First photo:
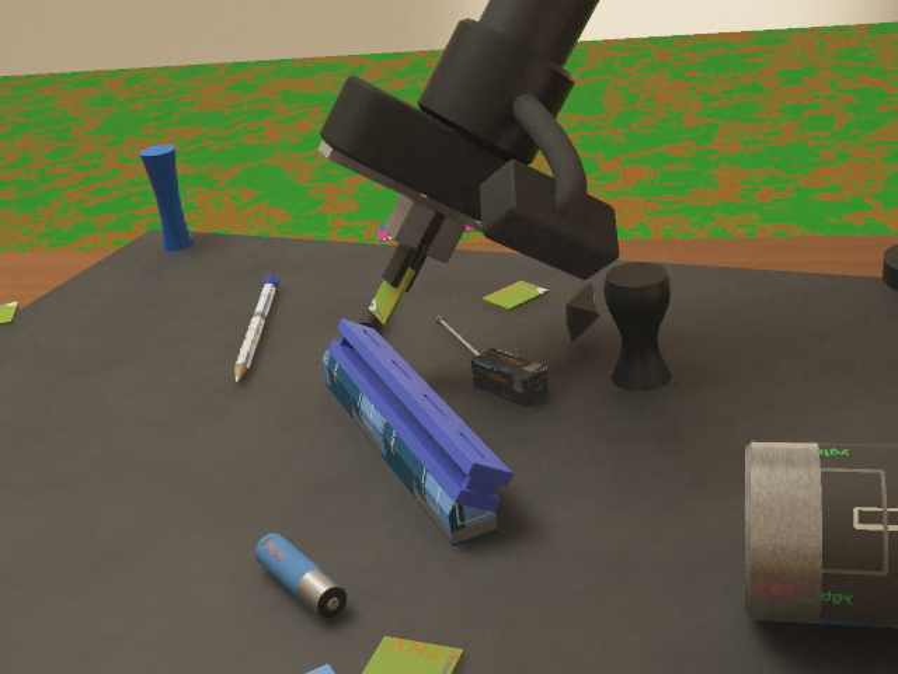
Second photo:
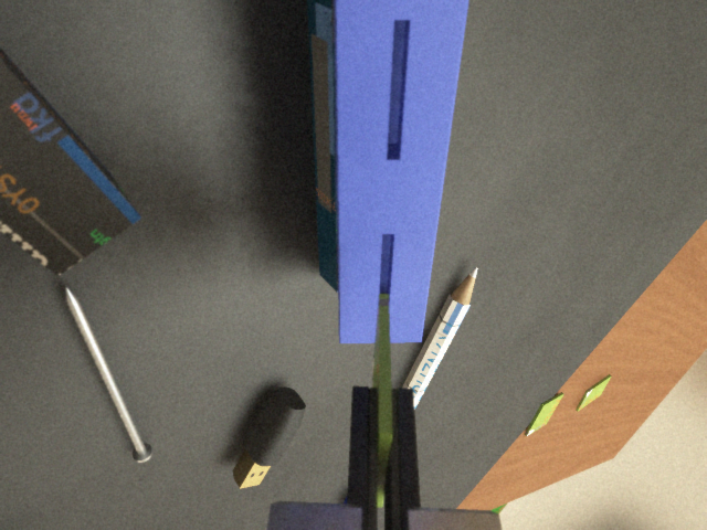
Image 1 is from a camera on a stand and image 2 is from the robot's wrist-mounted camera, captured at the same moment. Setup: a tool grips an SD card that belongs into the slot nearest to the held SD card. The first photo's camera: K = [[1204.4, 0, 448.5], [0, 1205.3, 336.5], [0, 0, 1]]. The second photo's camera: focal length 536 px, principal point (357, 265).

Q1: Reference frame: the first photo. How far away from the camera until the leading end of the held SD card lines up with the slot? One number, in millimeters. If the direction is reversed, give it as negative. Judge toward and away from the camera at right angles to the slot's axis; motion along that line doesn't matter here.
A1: -7.1

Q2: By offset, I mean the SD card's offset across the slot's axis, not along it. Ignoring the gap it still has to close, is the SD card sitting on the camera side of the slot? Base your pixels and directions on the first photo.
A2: No

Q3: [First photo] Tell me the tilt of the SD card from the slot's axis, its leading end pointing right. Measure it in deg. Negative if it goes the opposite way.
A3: -4

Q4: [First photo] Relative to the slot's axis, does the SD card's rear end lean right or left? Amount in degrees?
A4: right, 4°

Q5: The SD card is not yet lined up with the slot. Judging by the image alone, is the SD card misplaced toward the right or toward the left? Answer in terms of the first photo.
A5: Toward the left

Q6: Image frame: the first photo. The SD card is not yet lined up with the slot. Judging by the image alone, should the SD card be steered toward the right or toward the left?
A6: Toward the right

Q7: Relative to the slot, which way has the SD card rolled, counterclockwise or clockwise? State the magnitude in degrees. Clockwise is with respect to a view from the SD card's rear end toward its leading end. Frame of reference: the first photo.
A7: clockwise, 1°

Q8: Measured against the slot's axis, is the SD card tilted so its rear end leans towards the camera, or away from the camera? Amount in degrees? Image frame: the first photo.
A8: away, 1°
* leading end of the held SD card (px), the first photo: (377, 317)
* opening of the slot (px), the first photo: (372, 338)
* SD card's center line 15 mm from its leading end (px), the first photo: (391, 292)
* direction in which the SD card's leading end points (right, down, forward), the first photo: [-0.47, 0.87, 0.18]
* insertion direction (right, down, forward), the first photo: [-0.41, 0.89, 0.19]
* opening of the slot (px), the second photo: (385, 277)
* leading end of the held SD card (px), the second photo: (380, 334)
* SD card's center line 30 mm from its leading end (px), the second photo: (380, 463)
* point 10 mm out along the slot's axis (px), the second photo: (389, 310)
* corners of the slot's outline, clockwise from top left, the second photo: (382, 234), (394, 233), (388, 316), (377, 316)
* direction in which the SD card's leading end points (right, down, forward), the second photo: [0.03, -0.64, 0.77]
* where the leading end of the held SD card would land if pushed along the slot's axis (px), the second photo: (377, 301)
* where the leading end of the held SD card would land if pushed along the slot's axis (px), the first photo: (370, 334)
